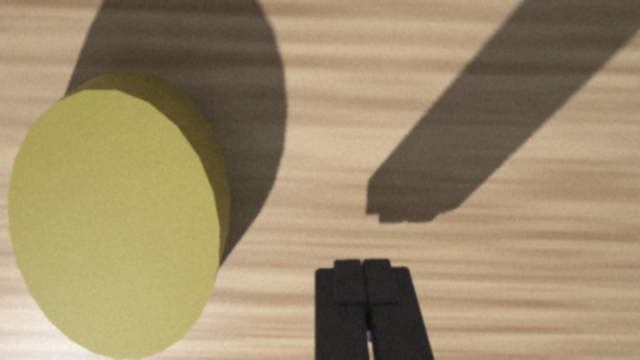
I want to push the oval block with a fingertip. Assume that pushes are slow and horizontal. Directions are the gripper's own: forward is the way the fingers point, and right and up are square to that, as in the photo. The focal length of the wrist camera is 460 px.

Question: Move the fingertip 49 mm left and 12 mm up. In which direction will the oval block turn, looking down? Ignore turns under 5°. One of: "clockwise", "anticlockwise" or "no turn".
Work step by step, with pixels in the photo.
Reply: The push goes from [361, 278] to [162, 244].
In the photo, it goes mostly left.
The center of mass is at [127, 228]. Projected to the push's height, it's at [122, 236].
The push's line passes through the center of mass.
Pushing left, through the center of mass, slides it with almost no turn.
Answer: no turn
